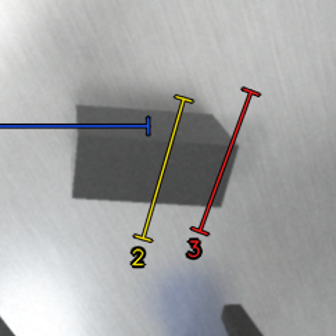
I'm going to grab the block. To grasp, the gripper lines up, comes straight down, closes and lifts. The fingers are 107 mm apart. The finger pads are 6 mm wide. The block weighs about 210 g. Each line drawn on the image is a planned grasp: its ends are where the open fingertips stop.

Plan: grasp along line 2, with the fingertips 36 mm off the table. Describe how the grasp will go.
It's held firmly, and lifts cleanly.
